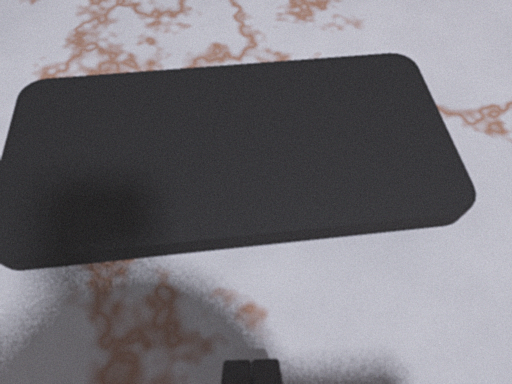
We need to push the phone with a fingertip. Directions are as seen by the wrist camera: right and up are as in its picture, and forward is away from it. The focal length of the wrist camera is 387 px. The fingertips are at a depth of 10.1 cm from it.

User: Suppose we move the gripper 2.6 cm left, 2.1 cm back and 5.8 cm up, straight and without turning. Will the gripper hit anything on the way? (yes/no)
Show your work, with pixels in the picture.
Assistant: Path of the gripper's tip: (251, 375) to (124, 142)
Height above the table: 0.5 cm to 5.2 cm
Nothing is in the way.
Answer: no
